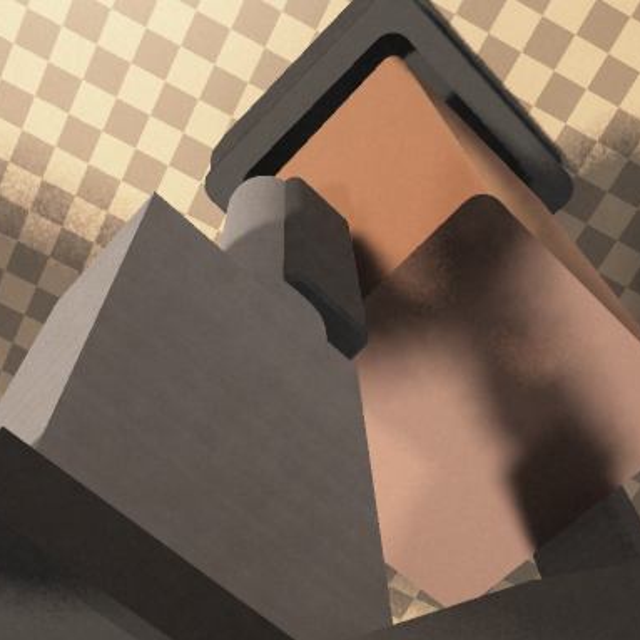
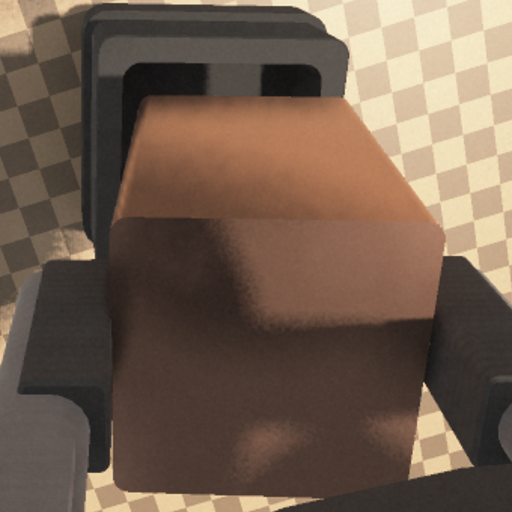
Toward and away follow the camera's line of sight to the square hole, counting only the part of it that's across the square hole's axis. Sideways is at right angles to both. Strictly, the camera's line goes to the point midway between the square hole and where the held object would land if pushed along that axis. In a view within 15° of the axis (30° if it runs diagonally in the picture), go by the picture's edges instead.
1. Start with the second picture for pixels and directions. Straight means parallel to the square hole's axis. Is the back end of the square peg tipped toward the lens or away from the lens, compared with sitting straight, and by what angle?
Toward the lens, 4.8°

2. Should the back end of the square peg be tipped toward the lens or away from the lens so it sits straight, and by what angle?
Away from the lens, 4.8°

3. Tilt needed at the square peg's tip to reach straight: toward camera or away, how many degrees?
Toward, 4.8°

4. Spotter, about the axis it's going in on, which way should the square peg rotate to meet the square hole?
Clockwise

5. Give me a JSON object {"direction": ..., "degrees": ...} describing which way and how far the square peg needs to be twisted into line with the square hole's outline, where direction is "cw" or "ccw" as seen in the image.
{"direction": "cw", "degrees": 1.6}

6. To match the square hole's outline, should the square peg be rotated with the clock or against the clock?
with

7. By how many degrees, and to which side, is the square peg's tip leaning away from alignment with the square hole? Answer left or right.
6.6 degrees, right
